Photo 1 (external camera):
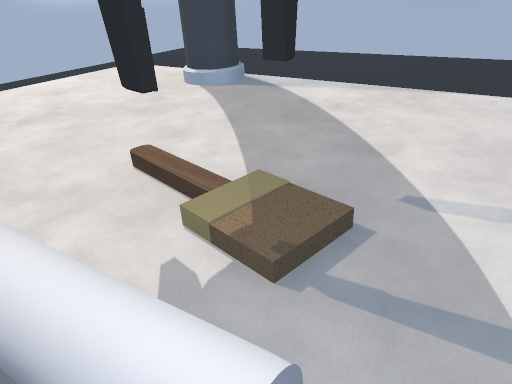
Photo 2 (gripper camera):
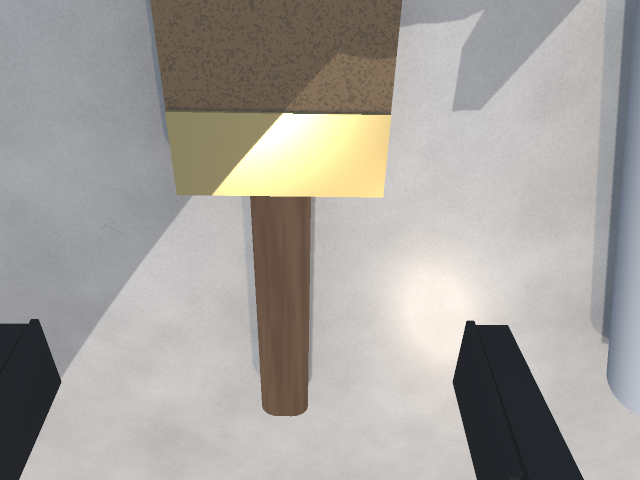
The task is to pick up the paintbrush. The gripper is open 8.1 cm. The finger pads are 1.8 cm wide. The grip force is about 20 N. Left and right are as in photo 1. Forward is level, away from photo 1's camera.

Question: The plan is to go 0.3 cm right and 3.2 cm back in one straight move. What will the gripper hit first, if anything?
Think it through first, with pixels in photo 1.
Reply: Path of the gripper's tip: (218, 72) to (220, 86)
Height above the table: 7.8 cm to 7.8 cm
Nothing is in the way.
Answer: Nothing
